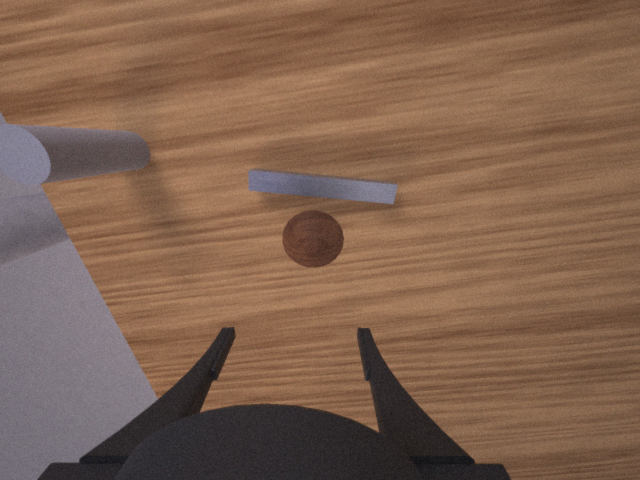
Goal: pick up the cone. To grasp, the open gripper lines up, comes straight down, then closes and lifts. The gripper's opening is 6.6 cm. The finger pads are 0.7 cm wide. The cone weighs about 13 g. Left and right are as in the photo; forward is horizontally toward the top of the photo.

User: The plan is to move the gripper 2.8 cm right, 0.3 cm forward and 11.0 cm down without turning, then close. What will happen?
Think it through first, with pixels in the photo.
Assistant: Open fingertips: [300, 246] and [369, 247]
Their height above the table: 0.8 cm
Way in: a finger hits the cone at [299, 246].
Answer: A finger hits the cone on the way in.

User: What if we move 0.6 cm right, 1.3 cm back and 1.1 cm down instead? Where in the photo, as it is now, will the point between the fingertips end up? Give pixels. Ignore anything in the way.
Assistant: [308, 335]

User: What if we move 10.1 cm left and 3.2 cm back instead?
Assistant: [127, 374]
